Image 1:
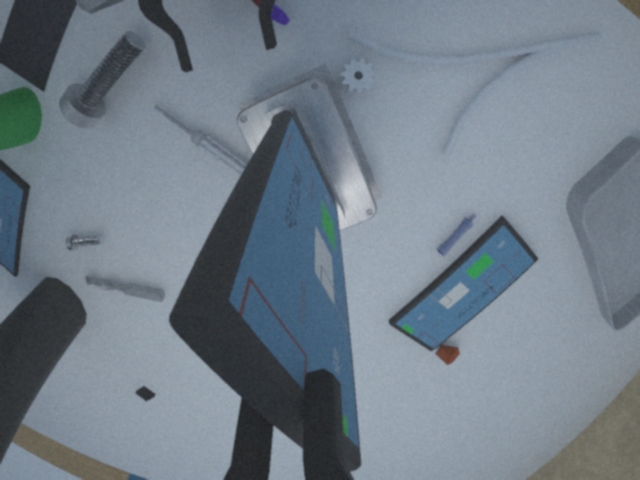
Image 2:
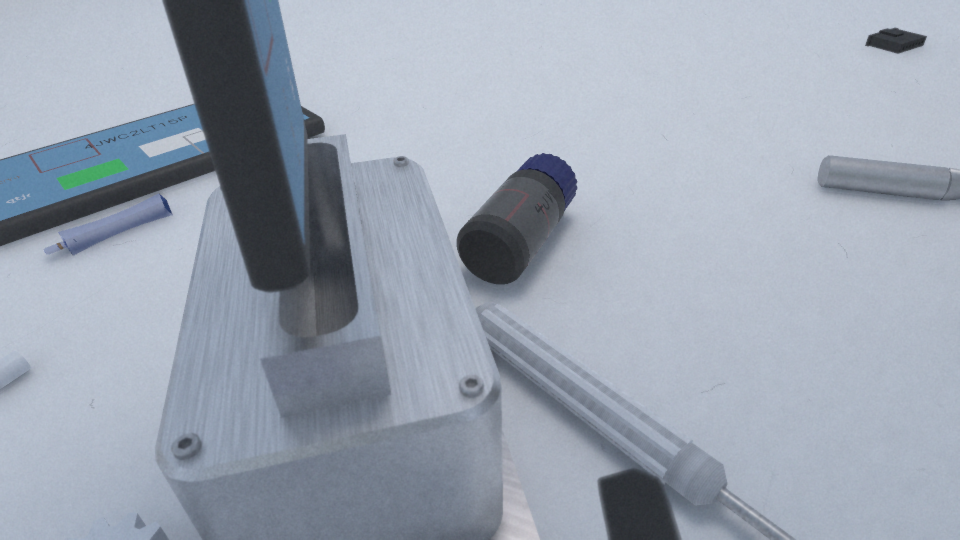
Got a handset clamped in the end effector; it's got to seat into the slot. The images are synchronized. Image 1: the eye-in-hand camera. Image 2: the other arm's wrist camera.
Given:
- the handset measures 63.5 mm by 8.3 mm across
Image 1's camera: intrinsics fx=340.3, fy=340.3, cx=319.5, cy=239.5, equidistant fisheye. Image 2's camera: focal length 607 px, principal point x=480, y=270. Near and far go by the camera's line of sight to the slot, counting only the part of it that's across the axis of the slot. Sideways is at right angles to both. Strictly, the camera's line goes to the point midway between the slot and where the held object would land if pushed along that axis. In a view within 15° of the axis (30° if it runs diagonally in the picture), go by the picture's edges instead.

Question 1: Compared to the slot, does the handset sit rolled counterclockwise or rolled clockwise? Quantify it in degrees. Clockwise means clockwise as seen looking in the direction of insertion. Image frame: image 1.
0°

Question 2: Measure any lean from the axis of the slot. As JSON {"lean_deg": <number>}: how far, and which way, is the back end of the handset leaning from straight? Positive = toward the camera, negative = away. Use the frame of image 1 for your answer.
{"lean_deg": -4}

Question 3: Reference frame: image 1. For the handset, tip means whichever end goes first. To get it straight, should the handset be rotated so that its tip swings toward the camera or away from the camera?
Away from the camera

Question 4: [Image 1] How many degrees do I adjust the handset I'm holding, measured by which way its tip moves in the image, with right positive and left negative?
3°

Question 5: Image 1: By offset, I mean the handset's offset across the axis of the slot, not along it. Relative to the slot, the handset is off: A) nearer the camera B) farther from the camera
A

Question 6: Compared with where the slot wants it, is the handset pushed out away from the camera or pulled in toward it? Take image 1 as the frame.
Pulled in
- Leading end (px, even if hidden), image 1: x=308, y=165
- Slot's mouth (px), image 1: x=305, y=169
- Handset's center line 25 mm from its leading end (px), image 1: x=307, y=184
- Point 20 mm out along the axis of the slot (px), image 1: x=302, y=180
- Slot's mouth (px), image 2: x=313, y=218
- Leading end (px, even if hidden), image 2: x=286, y=197
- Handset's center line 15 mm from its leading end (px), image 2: x=266, y=117
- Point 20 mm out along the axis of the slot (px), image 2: x=290, y=120
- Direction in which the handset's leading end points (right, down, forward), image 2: [0.05, 0.83, 0.55]
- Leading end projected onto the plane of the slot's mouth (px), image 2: x=294, y=228
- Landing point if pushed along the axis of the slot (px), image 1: x=309, y=162
